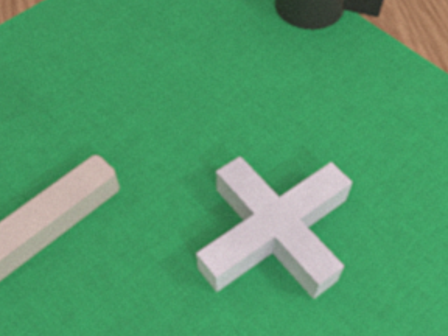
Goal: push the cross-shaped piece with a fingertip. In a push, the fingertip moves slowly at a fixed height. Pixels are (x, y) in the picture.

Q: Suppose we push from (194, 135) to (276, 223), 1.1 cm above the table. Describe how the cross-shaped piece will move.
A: It slides along with almost no turn.
